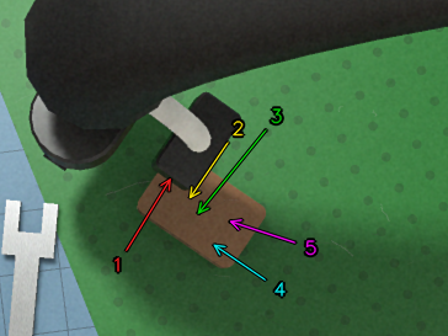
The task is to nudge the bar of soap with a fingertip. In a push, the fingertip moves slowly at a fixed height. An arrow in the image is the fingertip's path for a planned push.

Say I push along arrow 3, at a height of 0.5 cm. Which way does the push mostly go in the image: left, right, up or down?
down

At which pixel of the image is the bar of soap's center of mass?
(200, 210)

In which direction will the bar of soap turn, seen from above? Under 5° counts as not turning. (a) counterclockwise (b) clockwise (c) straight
c
